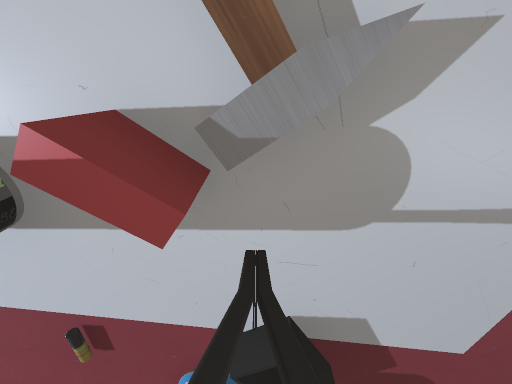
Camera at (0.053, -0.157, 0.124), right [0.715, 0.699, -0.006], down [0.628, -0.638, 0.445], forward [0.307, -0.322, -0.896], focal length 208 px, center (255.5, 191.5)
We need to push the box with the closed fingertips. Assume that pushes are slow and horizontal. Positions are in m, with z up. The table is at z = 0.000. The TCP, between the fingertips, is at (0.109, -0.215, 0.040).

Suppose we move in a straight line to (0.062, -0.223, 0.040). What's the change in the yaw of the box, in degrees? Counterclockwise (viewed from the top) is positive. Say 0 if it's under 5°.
0

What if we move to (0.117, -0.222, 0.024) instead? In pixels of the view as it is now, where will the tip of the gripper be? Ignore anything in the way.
(257, 251)

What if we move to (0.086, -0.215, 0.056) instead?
(217, 255)

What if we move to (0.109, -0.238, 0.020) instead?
(231, 254)

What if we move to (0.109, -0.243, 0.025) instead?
(225, 263)

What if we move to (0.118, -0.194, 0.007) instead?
(289, 211)

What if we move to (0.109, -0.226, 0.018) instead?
(244, 241)
